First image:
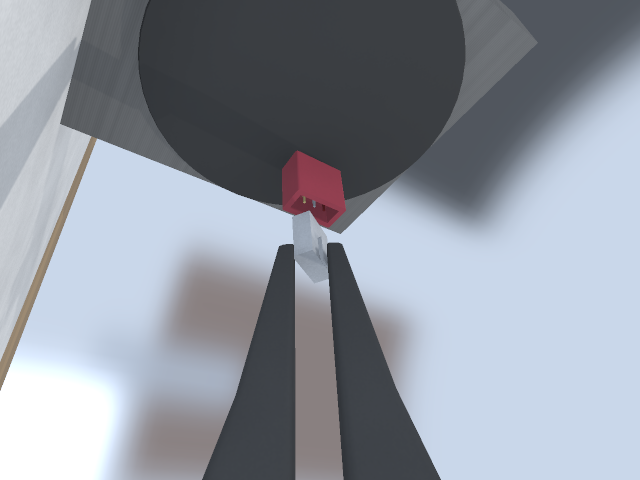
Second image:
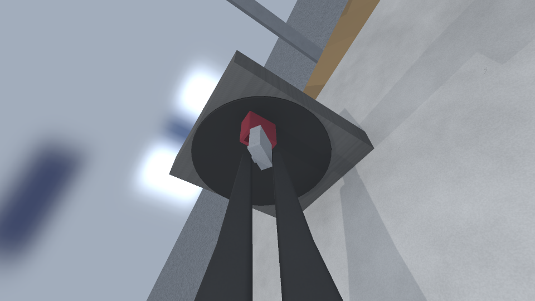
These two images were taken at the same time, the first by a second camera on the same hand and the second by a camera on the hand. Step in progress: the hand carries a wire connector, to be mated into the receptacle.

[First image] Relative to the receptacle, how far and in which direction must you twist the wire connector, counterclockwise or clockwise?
Twist it 32.3° counterclockwise.

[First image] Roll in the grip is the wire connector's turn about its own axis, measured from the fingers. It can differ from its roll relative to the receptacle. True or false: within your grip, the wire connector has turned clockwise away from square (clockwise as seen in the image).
False

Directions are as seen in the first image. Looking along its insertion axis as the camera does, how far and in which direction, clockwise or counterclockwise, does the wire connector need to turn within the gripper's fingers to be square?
It needs to turn 23.5° clockwise in the fingers.

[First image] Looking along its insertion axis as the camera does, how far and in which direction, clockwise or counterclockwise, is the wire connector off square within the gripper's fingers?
It's 23.5° counterclockwise off square in the fingers.

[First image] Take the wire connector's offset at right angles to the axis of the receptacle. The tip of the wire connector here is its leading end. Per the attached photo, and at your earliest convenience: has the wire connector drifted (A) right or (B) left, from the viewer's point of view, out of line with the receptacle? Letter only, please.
B

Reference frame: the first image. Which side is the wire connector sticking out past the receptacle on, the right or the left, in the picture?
left

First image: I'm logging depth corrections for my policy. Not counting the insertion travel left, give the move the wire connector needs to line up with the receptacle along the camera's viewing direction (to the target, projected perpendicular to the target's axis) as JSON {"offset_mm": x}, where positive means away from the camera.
{"offset_mm": -5.9}

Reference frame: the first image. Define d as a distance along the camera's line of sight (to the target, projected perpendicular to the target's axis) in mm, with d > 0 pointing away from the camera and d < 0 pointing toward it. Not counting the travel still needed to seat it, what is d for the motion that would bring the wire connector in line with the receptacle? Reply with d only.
-5.9
